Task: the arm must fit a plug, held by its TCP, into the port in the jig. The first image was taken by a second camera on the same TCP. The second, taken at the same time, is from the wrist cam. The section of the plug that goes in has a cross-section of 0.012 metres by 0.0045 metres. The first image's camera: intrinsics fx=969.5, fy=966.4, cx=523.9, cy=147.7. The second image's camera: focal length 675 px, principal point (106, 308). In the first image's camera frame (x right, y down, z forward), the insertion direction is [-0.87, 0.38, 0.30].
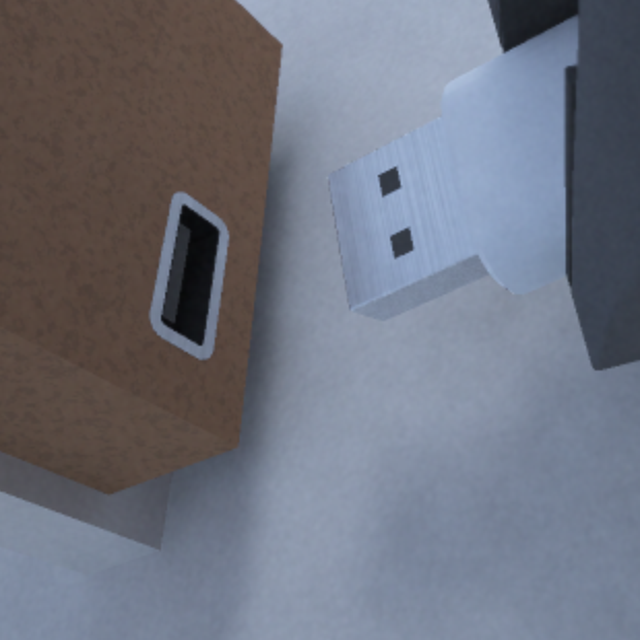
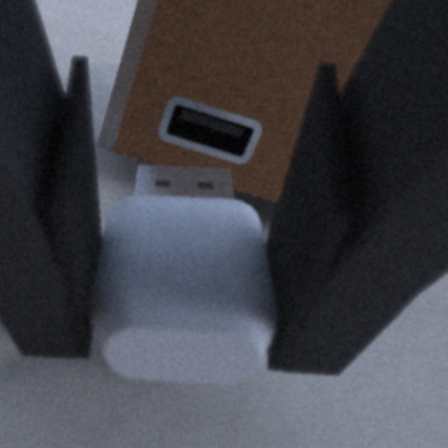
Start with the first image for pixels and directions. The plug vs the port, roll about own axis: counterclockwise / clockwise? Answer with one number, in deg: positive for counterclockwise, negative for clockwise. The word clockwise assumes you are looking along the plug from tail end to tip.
15

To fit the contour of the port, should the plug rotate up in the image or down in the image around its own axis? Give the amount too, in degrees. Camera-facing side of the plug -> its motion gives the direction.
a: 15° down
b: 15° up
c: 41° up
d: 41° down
b

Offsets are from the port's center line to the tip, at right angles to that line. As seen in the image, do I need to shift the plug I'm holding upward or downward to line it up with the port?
upward

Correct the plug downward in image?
No

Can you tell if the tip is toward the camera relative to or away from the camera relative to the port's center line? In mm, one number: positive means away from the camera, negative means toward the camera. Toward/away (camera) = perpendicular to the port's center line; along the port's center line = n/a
-1.0

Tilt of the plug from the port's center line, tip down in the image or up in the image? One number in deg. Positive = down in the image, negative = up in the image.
2

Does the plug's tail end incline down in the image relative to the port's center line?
No
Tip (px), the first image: (353, 247)
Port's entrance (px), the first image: (192, 273)
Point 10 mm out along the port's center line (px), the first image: (285, 231)
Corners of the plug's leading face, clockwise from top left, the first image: (325, 174), (359, 190), (383, 323), (347, 312)
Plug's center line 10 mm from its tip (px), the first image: (458, 197)
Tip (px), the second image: (182, 182)
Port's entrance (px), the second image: (209, 131)
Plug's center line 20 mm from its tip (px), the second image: (182, 260)
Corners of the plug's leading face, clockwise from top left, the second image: (137, 164), (230, 167), (226, 199), (136, 195)
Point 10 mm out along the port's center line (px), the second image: (209, 159)
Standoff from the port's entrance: 15.6 mm
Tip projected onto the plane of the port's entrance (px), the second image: (186, 135)
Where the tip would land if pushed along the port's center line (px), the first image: (201, 313)

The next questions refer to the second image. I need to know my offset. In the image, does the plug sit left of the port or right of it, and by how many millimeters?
Left of it, 3.5 mm

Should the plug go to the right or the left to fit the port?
It should go to the right.

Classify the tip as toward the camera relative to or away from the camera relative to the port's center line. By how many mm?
0.6 mm away

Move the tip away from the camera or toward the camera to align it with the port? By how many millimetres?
0.6 mm toward
